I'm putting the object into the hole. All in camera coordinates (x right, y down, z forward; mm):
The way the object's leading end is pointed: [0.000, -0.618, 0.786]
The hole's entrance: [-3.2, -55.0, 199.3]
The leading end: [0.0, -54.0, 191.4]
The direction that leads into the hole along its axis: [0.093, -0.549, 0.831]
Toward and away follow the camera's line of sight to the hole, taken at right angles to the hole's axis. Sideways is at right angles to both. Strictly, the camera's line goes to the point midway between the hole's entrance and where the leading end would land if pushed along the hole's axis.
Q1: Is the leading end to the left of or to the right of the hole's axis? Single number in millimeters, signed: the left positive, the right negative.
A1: -2.7
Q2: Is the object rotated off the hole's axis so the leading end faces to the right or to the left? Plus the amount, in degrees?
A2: left, 7°
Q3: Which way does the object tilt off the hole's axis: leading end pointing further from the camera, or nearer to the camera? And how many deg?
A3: nearer, 3°
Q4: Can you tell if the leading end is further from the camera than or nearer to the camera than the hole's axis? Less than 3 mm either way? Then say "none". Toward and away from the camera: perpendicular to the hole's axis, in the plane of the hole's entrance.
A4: nearer
